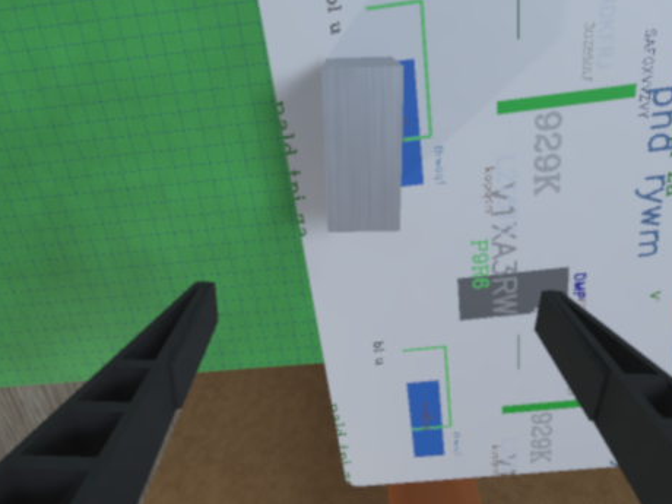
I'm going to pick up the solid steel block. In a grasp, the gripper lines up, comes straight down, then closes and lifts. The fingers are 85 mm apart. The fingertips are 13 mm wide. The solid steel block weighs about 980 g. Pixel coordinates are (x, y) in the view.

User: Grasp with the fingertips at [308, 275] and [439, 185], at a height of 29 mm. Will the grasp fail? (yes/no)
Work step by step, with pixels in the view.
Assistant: Way in: clear.
The fingers overlap it by 18 mm from their tips.
They only catch its edge, so the first finger pushes it aside.
Answer: yes
